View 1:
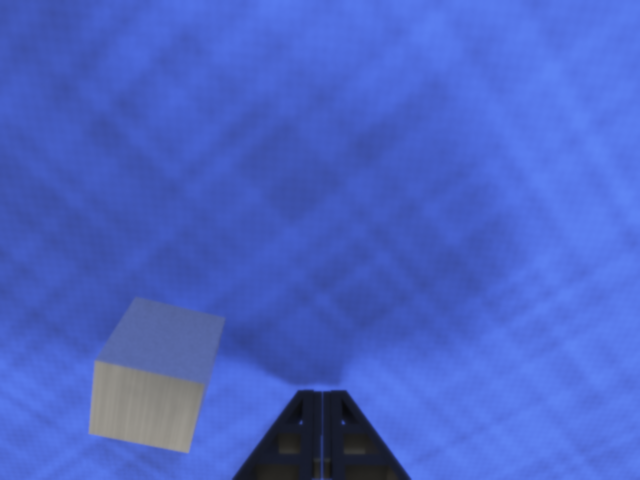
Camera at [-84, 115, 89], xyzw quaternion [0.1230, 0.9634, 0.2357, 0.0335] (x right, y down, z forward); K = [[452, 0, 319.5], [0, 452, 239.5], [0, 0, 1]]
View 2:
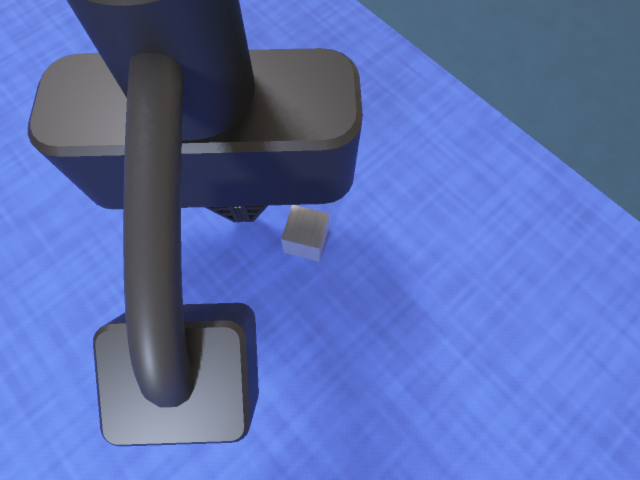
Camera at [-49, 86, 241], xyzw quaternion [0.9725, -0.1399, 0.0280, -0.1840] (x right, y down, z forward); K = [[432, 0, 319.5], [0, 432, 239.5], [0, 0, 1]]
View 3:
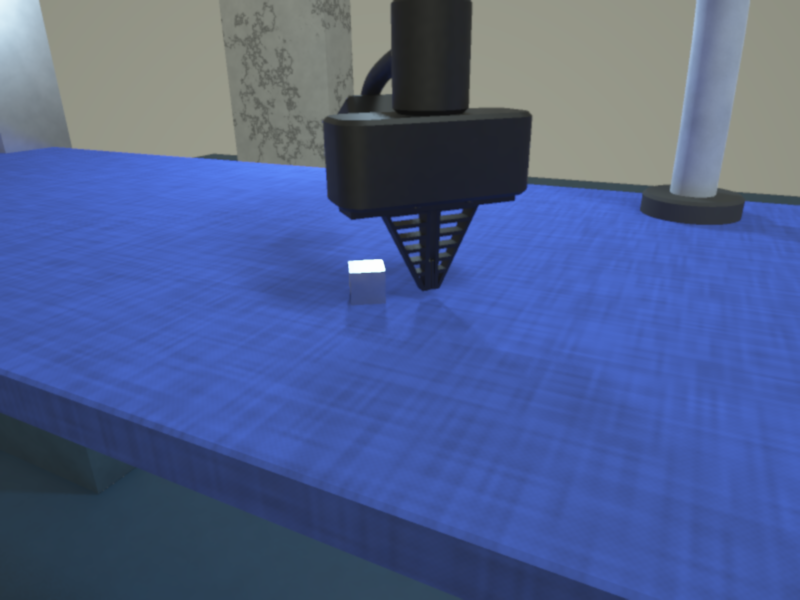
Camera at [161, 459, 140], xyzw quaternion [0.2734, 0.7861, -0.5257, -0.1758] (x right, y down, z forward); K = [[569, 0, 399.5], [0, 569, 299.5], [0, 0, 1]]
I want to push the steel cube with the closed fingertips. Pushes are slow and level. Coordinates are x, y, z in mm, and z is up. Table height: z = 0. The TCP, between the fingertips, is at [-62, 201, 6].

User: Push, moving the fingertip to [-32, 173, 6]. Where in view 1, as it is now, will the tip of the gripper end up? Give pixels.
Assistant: [170, 337]

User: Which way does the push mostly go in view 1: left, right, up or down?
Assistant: left

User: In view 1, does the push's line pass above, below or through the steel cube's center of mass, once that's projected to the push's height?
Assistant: Above it

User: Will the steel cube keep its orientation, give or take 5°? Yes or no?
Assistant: No
